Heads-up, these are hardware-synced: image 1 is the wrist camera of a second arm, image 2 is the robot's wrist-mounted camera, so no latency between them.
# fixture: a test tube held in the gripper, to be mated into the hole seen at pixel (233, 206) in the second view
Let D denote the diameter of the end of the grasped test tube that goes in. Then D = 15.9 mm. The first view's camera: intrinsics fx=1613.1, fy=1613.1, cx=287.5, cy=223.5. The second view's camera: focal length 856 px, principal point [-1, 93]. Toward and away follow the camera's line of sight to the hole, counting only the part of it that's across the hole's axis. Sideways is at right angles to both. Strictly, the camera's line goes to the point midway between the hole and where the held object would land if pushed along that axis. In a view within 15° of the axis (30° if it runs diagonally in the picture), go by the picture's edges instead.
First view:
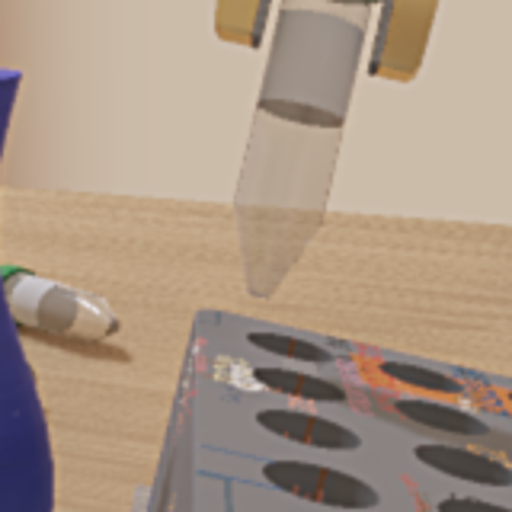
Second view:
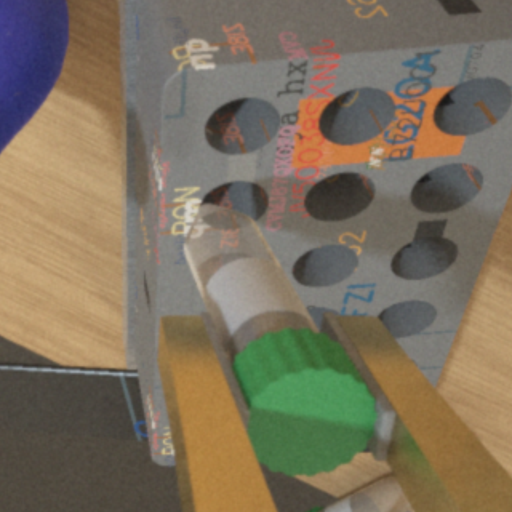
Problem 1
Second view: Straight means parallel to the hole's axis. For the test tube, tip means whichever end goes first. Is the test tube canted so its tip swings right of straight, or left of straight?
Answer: Left
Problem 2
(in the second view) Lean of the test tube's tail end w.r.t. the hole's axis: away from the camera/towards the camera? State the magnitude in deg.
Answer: towards, 18 degrees
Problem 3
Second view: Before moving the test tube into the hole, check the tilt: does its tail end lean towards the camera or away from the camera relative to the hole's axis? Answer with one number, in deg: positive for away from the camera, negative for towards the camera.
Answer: -18
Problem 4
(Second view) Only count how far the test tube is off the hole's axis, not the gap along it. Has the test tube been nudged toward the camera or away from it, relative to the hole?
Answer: Toward it
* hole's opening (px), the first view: [298, 384]
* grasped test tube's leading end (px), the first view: [258, 295]
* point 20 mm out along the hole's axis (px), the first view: [328, 270]
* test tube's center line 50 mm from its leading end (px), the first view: [322, 21]
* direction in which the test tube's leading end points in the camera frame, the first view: [-0.22, 0.96, -0.16]
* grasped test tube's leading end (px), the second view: [207, 211]
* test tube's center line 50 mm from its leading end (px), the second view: [275, 353]
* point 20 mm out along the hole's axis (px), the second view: [255, 271]
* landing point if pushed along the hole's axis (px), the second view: [197, 177]
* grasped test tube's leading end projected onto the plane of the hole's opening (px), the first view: [243, 356]
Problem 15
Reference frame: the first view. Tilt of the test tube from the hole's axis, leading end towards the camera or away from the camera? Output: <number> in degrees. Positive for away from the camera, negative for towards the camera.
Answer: -18
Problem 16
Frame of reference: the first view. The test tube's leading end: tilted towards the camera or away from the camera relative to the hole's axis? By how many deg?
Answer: towards, 18 degrees
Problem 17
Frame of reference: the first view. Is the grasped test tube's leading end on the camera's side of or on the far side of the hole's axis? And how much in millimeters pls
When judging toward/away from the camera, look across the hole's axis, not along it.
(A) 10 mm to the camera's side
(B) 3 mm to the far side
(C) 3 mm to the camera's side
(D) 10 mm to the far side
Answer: D
